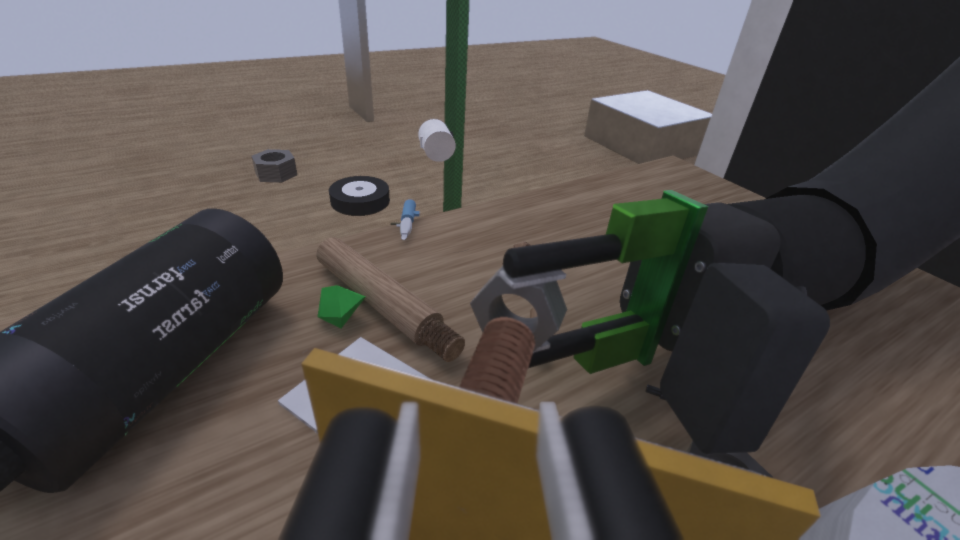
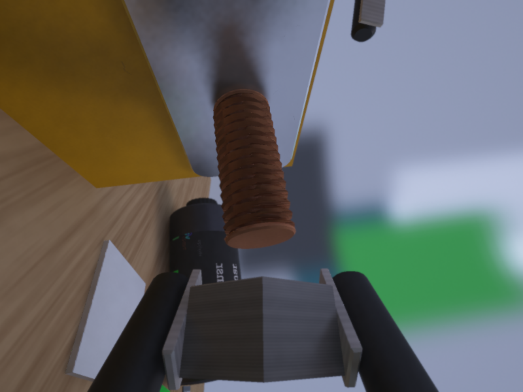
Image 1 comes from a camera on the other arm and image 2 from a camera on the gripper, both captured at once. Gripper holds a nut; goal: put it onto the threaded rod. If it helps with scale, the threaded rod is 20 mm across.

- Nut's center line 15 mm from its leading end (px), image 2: (261, 361)
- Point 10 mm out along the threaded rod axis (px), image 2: (266, 277)
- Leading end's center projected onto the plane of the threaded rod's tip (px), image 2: (254, 242)
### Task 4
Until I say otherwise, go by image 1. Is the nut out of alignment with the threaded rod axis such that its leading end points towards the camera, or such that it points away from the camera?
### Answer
Towards
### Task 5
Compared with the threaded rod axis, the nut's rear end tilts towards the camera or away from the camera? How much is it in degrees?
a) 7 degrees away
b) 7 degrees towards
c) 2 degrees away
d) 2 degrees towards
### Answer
a
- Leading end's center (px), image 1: (512, 316)
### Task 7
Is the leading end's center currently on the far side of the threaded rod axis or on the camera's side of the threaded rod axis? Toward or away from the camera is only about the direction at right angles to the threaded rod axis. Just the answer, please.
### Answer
Far side
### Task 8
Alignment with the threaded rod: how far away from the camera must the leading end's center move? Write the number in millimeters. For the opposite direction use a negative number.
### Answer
-2.2
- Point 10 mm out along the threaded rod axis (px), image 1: (515, 319)
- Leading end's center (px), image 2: (261, 292)
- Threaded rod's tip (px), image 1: (509, 336)
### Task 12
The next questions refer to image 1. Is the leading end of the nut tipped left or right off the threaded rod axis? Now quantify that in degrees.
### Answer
Left, 6 degrees
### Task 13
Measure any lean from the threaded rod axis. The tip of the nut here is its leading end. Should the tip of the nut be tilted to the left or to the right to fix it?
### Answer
The tip should be tilted to the right.
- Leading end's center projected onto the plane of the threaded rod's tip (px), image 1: (504, 339)
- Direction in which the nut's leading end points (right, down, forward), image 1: [-0.36, 0.41, -0.84]
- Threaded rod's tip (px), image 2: (261, 239)
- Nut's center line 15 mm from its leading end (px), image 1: (523, 299)
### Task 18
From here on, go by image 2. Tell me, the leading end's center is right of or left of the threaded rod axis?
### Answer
Left
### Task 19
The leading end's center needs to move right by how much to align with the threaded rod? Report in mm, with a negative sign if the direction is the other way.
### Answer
2.0
